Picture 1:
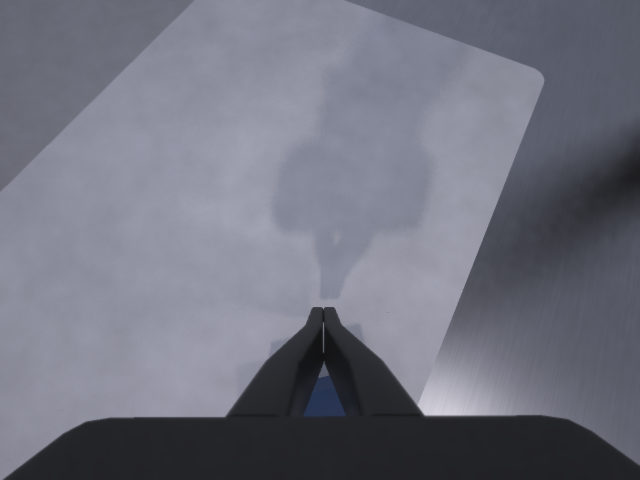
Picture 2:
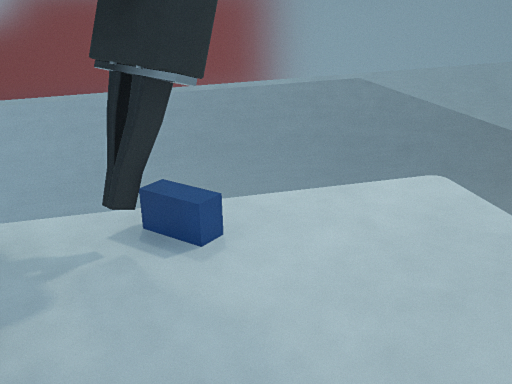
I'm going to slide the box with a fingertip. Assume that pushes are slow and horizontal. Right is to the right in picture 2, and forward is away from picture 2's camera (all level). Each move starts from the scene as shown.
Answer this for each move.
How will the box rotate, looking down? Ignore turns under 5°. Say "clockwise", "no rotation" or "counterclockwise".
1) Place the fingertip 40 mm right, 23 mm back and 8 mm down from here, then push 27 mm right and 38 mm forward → counterclockwise
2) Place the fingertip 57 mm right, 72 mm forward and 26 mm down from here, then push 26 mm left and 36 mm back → counterclockwise
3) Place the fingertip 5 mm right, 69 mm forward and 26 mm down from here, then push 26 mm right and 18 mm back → clockwise
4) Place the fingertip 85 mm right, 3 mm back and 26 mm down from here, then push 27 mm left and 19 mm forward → no rotation
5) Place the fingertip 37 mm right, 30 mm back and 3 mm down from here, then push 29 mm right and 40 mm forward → counterclockwise
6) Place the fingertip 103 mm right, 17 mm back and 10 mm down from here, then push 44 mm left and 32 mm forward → no rotation
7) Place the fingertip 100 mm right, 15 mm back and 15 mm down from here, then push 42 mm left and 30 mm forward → no rotation
